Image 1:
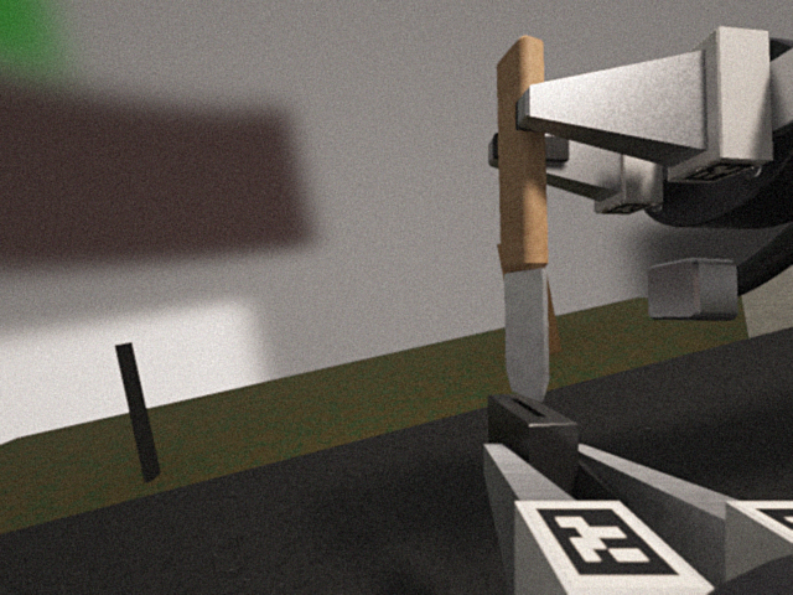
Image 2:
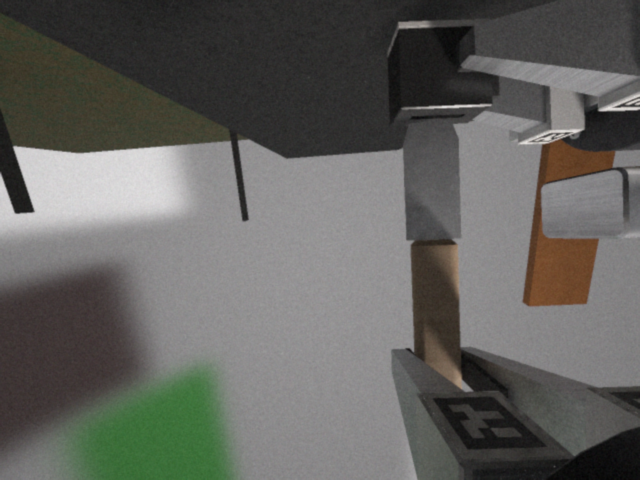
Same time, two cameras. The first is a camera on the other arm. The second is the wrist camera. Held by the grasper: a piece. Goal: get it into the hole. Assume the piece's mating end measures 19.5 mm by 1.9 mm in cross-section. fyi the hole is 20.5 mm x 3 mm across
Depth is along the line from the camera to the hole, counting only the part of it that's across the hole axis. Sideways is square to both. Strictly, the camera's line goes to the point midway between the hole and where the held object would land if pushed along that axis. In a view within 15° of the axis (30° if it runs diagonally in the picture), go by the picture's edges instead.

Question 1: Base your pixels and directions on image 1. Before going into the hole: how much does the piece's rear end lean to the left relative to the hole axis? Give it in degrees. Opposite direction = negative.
1
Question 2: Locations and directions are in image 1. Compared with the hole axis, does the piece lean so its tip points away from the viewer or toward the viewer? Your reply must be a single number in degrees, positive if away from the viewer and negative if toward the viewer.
1
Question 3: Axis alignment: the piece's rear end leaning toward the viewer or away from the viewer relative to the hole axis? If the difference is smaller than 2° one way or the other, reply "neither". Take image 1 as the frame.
neither
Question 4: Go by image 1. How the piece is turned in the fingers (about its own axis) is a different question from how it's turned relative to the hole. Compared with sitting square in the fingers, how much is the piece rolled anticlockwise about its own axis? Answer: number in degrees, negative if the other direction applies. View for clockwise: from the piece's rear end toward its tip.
14
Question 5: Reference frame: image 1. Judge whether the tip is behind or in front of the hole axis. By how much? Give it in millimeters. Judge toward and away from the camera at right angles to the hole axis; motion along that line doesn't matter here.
4.7 mm behind
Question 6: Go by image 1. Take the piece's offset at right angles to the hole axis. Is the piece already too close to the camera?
No
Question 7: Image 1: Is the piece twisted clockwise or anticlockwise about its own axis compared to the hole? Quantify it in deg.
14° anticlockwise
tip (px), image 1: [526, 396]
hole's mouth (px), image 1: [526, 406]
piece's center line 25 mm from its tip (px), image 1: [524, 326]
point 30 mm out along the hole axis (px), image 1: [525, 319]
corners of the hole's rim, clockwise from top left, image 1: [509, 398], [516, 398], [547, 416], [537, 417]
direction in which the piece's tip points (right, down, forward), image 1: [0.02, 1.00, -0.01]
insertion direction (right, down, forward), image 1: [0.00, 1.00, -0.03]
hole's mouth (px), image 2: [437, 116]
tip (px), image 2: [429, 121]
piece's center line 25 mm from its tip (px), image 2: [431, 188]
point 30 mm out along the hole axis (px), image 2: [439, 195]
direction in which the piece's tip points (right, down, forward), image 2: [-0.06, -1.00, -0.05]
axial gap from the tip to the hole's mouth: 2.5 mm
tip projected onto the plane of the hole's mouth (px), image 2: [428, 114]
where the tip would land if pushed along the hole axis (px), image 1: [526, 403]
